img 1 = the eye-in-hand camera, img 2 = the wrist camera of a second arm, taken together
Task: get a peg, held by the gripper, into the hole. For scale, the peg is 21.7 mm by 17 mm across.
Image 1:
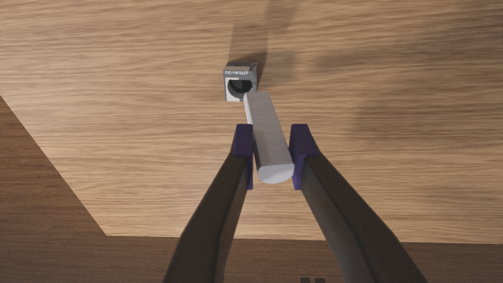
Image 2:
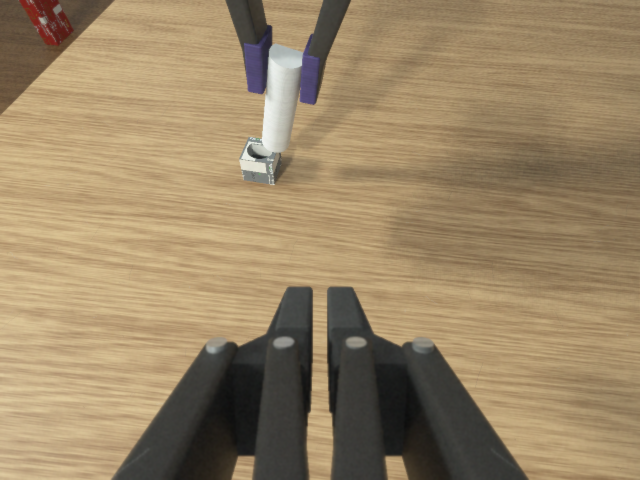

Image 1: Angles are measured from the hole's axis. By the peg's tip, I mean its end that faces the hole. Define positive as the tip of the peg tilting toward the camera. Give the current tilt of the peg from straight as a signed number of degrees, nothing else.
5.8

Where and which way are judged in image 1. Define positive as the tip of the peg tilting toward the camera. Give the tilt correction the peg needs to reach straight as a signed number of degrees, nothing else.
-5.8

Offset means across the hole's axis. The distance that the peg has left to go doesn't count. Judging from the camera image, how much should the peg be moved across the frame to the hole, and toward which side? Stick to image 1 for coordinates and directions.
16 mm toward the left

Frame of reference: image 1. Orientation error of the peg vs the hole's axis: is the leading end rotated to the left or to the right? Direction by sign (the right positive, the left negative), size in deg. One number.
-12.5

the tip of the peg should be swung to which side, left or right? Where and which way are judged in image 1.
right
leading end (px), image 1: (256, 98)
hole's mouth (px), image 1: (239, 86)
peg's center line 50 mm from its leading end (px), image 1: (267, 139)
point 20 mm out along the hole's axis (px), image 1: (237, 96)
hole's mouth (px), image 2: (260, 149)
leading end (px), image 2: (275, 141)
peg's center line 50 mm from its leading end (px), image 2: (282, 92)
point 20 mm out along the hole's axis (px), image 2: (257, 130)
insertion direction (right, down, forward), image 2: [-0.04, 0.56, 0.83]
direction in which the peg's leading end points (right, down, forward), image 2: [-0.21, 0.40, 0.89]
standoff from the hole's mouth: 1.5 cm
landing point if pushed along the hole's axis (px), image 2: (277, 155)
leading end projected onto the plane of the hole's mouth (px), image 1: (257, 91)

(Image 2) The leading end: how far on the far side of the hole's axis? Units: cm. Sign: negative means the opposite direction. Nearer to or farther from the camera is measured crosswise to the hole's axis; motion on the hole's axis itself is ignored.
-0.9

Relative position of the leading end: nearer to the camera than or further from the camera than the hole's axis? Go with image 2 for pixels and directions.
nearer

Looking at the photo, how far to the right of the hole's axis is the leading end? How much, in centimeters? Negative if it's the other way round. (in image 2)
1.3

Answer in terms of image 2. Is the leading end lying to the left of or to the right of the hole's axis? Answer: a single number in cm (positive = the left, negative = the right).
-1.3
